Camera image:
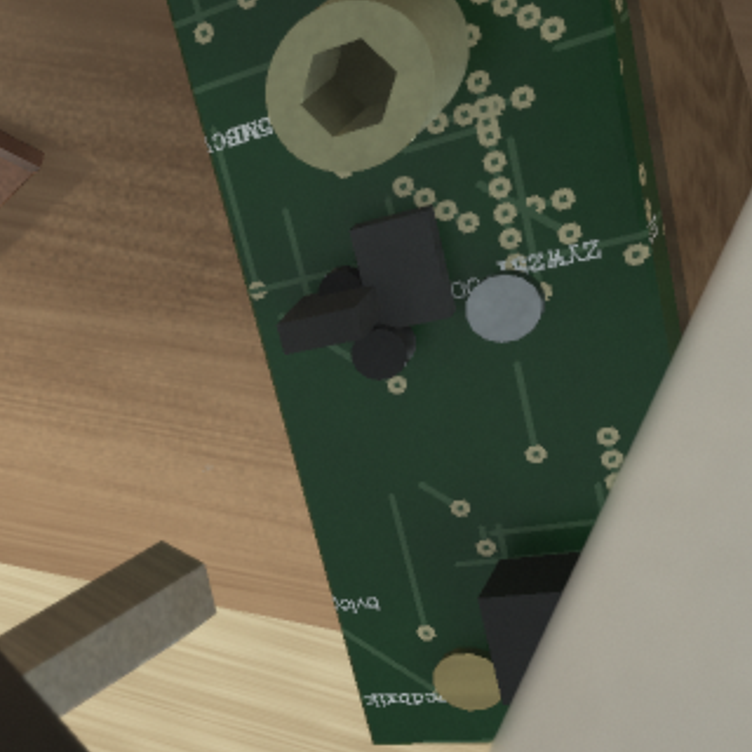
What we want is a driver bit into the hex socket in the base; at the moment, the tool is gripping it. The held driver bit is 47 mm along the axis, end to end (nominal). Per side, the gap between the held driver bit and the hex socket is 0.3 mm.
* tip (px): [177, 586]
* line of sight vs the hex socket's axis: 22°
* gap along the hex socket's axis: 42.0 mm
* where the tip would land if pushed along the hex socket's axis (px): [389, 329]
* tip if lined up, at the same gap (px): [104, 298]
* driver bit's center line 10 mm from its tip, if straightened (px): [109, 669]

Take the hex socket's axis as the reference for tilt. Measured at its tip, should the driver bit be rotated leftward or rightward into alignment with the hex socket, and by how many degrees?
Leftward, 14°

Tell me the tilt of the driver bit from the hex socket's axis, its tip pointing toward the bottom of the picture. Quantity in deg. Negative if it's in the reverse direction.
0

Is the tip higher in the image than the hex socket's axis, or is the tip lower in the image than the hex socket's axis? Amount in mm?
lower, 16.9 mm

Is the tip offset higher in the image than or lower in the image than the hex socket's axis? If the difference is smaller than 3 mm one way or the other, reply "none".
lower
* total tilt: 14°
